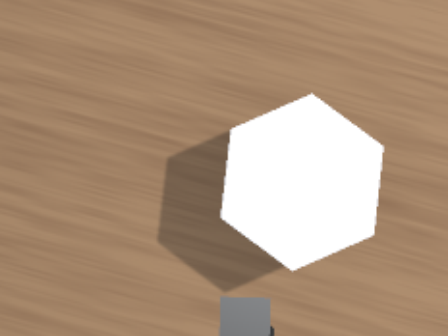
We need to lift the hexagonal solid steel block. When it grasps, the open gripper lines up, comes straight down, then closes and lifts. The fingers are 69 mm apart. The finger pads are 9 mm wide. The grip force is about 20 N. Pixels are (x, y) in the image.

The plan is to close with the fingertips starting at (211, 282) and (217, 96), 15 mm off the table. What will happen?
A finger catches its edge, and pushes it aside.
